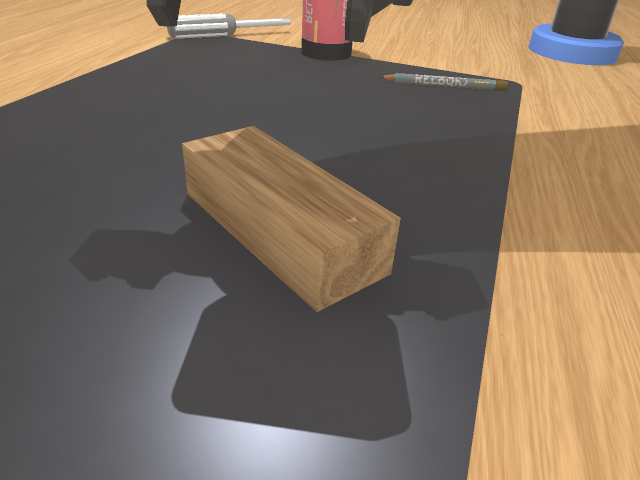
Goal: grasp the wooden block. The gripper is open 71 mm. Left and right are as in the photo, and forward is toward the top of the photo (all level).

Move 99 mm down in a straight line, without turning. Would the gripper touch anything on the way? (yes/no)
yes
